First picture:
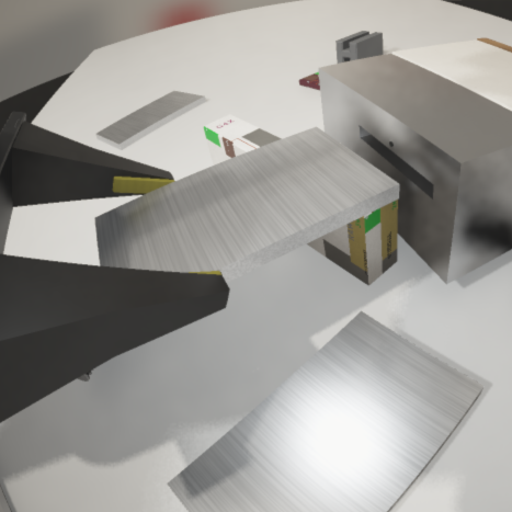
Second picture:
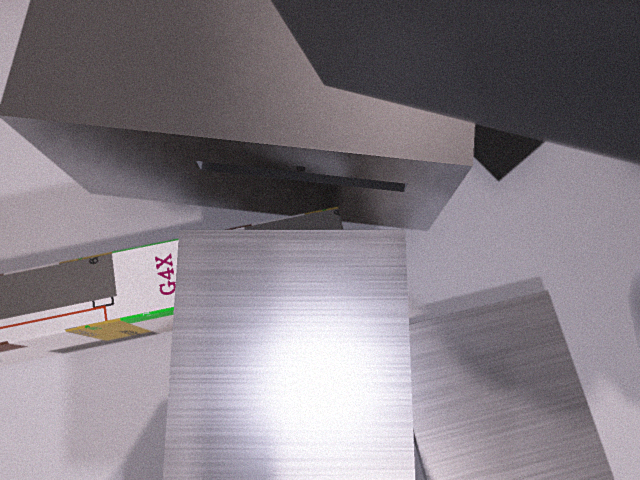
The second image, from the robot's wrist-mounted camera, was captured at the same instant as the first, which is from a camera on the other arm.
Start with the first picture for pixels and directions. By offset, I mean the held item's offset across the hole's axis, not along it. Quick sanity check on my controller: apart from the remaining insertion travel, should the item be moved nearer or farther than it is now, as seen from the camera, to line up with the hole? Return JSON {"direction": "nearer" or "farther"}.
{"direction": "farther"}

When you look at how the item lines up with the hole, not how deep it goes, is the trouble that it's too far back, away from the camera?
No

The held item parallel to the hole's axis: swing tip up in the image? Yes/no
no

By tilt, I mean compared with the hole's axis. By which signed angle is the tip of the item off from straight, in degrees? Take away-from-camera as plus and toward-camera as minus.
+5°

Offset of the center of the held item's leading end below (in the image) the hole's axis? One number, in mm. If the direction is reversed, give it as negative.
-4.0
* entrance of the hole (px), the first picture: (391, 157)
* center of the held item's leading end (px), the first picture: (353, 157)
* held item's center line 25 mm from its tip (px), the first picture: (286, 185)
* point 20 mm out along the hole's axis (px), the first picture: (341, 174)
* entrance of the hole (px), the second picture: (301, 176)
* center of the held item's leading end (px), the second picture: (292, 232)
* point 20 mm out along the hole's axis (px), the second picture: (290, 259)
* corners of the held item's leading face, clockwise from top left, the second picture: (179, 229), (405, 229), (401, 235), (184, 235)
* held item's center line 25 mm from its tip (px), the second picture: (291, 347)
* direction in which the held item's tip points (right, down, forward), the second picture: [0.00, -0.97, 0.25]
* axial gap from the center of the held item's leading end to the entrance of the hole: 15.1 mm
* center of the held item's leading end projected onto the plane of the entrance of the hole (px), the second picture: (301, 168)
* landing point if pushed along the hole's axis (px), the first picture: (391, 145)
